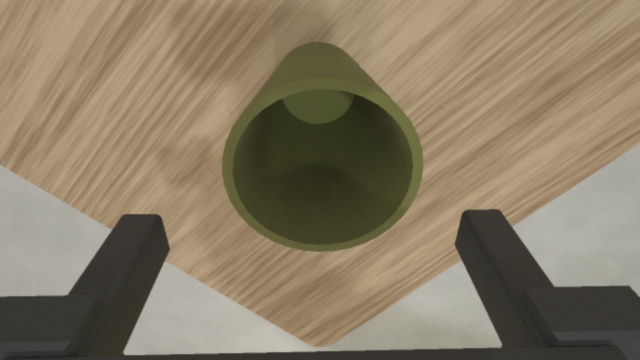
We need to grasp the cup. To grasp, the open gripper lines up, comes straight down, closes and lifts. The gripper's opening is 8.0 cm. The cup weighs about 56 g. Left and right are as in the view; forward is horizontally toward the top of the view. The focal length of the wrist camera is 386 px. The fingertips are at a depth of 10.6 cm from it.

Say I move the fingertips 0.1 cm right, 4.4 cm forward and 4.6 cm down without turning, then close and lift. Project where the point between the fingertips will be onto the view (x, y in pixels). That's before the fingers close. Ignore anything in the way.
(315, 30)

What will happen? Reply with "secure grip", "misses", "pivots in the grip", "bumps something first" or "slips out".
misses
